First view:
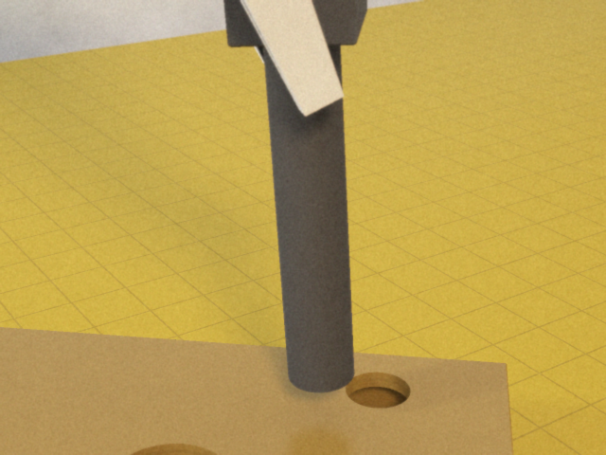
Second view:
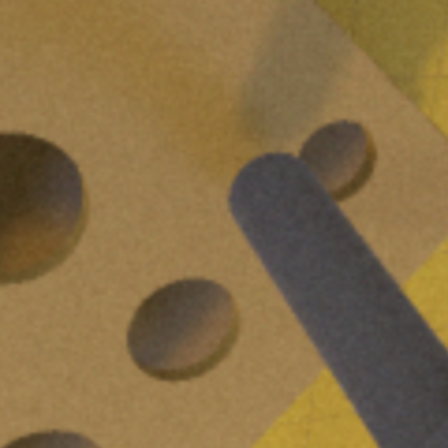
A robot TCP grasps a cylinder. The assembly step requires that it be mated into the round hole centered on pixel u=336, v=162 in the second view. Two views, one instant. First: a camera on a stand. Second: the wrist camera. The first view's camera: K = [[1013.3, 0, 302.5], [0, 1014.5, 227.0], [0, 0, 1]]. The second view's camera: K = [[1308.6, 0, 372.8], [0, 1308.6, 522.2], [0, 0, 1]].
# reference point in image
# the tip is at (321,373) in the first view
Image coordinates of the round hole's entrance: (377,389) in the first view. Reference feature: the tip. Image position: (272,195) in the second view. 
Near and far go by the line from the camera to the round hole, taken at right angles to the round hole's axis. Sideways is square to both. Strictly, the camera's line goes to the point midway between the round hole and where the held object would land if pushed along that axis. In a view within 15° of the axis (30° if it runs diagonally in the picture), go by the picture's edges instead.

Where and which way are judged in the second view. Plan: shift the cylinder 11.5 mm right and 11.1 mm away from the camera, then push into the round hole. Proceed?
No. Swing the cylinder's back end 3° right and 3° away from the camera, pivoting on its tip. Then make that move, and slide it straight in.

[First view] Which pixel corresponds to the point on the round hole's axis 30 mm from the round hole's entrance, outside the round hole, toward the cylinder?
(381,275)

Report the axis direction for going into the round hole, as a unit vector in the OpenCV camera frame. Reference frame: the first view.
[0.00, 0.91, 0.41]

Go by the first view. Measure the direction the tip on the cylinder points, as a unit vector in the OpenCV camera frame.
[0.06, 0.90, 0.44]

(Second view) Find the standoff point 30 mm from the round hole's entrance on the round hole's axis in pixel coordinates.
(414,245)

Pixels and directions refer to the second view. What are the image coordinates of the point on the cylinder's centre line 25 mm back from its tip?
(325,270)

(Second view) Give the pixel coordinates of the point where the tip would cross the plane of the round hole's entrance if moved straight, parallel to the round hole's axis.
(250,168)

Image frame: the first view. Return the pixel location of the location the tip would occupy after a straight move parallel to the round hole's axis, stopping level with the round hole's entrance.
(321,410)

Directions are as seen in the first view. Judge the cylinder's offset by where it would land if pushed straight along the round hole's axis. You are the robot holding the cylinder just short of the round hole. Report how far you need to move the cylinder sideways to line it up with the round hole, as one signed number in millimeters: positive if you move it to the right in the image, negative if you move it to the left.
+13.0 mm

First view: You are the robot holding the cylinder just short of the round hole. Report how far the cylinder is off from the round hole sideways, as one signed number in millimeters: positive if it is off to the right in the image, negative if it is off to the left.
-13.0 mm
